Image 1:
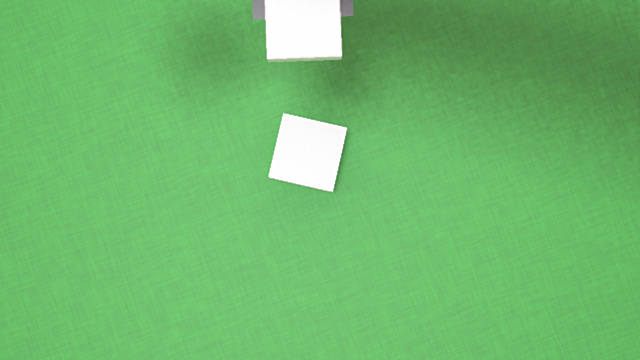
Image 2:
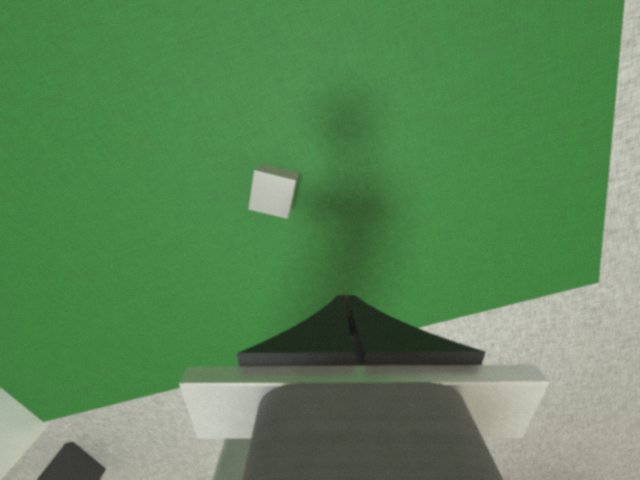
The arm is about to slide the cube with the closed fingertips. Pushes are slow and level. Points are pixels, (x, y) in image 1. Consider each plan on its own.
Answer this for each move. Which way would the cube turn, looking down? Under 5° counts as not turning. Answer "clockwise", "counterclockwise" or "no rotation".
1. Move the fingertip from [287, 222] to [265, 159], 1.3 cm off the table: clockwise
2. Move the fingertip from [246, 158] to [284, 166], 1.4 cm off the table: counterclockwise
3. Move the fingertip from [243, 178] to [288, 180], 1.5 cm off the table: counterclockwise
